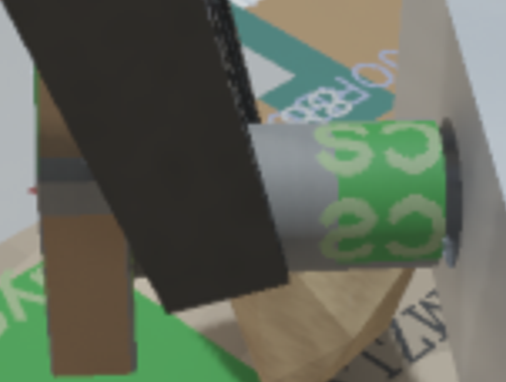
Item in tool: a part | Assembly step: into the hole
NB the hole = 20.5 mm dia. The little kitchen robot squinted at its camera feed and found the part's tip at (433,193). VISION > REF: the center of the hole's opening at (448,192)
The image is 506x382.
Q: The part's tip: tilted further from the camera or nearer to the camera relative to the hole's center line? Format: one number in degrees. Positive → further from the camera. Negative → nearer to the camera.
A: 0

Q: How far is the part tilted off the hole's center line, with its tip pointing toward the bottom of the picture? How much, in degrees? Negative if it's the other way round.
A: 0

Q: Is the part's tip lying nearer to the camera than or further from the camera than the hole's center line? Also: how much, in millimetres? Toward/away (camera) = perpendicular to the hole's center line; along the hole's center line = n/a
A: Can't tell exactly from this view: probably between 2.0 mm nearer and 9.0 mm further. I'd look again from closer, or from another side.

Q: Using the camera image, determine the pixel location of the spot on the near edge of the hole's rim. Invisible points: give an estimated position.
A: (462,192)

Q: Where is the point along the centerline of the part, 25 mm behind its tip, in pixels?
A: (248,199)

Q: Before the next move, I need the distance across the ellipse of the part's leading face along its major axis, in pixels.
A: 148

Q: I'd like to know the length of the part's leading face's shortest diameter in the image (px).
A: 24

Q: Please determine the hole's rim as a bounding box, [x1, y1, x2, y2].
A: [435, 116, 462, 268]

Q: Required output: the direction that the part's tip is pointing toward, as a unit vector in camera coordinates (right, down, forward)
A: [0.99, -0.05, 0.15]

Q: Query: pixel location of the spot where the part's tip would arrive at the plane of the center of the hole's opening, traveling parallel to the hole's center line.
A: (448,192)

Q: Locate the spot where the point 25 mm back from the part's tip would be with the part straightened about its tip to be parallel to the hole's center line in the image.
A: (248,200)
